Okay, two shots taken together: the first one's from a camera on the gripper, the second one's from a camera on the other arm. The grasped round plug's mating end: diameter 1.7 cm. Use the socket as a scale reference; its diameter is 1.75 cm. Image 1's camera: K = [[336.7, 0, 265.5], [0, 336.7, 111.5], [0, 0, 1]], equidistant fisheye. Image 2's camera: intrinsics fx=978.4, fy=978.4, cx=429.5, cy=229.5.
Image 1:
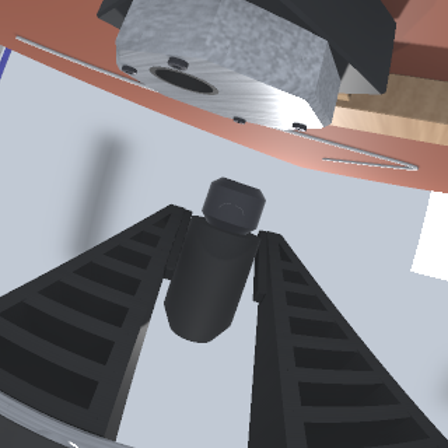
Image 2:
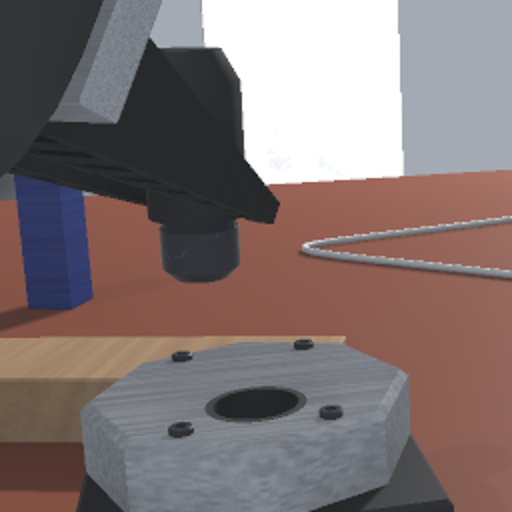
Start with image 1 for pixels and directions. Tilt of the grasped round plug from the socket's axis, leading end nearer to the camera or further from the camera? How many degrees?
Further, 2 deg
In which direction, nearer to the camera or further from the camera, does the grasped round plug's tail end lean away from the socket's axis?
Nearer
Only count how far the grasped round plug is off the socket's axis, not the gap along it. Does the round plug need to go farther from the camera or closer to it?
Closer to the camera, by 7.3 mm.
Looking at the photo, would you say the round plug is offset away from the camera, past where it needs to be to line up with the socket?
Yes
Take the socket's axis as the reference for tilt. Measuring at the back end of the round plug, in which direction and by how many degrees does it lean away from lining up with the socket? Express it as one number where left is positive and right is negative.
+3°
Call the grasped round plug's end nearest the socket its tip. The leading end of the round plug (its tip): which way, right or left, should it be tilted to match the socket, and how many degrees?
Left, 3°
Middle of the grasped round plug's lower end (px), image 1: (241, 183)
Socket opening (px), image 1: (183, 81)
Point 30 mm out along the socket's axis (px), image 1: (151, 185)
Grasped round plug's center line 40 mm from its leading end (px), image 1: (200, 305)
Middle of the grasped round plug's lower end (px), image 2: (202, 275)
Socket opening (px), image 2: (256, 403)
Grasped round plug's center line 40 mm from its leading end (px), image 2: (190, 95)
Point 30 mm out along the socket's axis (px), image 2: (246, 261)
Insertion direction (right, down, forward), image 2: [0.03, 0.98, 0.18]
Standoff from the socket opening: 22.5 mm
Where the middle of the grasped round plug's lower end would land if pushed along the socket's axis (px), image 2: (209, 372)
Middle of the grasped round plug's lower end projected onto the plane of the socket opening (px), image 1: (261, 111)
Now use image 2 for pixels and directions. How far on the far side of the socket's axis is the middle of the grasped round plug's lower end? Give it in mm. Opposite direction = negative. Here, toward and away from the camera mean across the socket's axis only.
23.7
